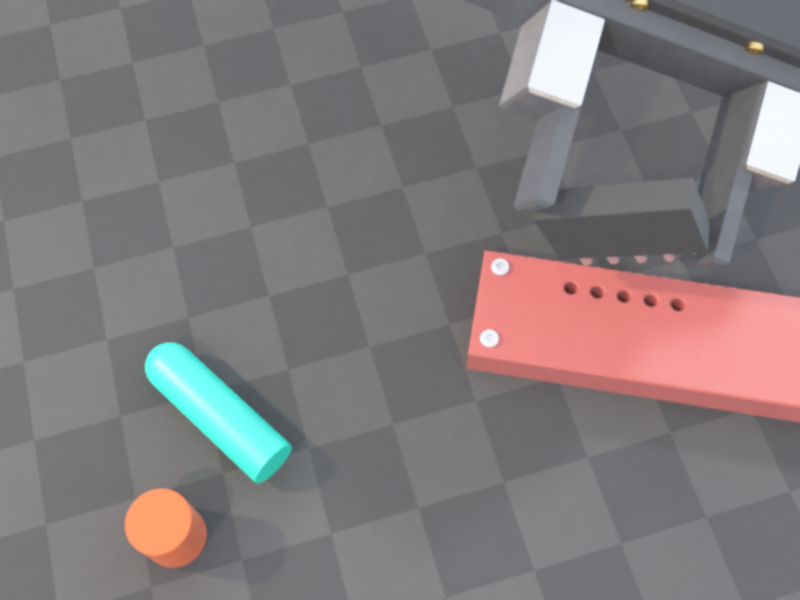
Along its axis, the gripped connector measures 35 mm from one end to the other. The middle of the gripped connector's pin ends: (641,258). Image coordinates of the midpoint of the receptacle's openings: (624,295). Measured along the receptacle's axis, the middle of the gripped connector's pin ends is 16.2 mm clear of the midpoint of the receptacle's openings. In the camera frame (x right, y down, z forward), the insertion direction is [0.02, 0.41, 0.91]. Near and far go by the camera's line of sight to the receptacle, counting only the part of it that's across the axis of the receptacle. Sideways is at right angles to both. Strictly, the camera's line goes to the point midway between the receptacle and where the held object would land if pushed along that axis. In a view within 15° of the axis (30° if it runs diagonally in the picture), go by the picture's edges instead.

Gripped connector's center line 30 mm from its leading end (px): (614,208)
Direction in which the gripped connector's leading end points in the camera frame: [0.44, 0.40, 0.80]
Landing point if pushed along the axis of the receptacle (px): (630,282)
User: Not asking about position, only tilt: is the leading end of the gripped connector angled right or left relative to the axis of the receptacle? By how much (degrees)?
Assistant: Right, 23 degrees
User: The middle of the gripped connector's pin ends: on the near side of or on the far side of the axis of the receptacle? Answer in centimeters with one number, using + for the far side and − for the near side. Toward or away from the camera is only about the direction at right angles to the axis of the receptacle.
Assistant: 0.50
